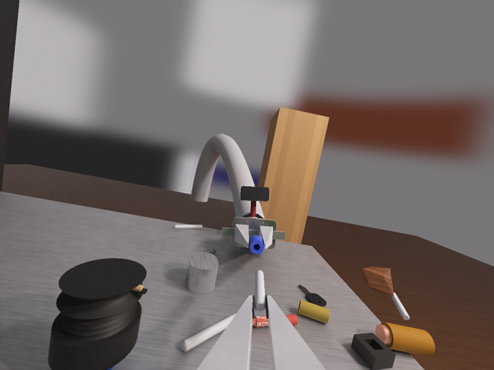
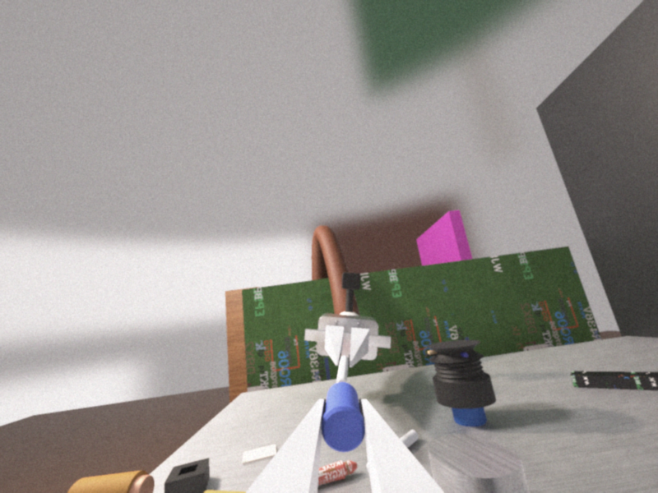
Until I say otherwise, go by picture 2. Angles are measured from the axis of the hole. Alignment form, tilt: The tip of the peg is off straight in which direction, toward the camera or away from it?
The tip is off straight by 2° toward the camera.
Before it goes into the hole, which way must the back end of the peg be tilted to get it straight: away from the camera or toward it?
The back end must be tilted 2° toward the camera.
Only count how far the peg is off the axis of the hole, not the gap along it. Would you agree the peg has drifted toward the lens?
No
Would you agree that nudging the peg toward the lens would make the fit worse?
No
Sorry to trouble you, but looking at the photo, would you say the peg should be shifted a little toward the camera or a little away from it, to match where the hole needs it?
toward
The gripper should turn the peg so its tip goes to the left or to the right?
So the tip goes to the right.
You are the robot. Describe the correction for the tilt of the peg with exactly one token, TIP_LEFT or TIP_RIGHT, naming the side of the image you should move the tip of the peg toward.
TIP_RIGHT
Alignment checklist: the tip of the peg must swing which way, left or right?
right
